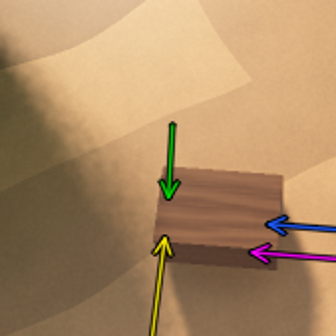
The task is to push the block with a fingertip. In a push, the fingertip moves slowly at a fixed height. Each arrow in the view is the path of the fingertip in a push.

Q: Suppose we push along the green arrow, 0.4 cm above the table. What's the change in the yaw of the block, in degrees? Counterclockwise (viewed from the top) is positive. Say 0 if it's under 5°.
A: 37

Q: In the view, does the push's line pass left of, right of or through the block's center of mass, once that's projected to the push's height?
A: Left of it

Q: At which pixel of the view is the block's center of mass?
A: (222, 219)

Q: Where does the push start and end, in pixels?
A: From (172, 124) to (168, 197)
